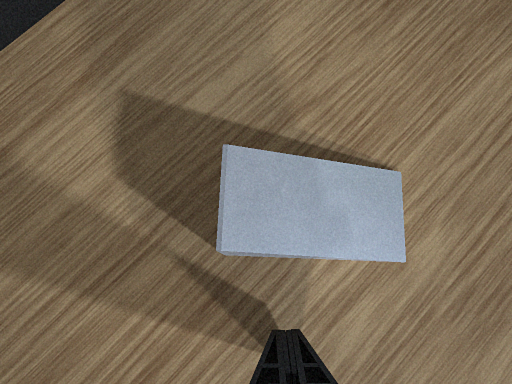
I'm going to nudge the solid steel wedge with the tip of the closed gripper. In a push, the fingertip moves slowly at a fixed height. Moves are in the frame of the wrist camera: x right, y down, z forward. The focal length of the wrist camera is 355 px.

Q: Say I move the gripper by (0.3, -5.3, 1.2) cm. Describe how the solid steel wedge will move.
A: It slides along with almost no turn.

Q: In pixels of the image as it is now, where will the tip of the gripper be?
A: (290, 220)

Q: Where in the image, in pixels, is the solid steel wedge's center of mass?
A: (291, 208)

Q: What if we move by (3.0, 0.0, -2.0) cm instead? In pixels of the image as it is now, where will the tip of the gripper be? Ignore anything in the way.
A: (370, 367)

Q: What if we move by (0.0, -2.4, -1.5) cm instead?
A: (289, 301)

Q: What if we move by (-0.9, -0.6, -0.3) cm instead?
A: (266, 333)
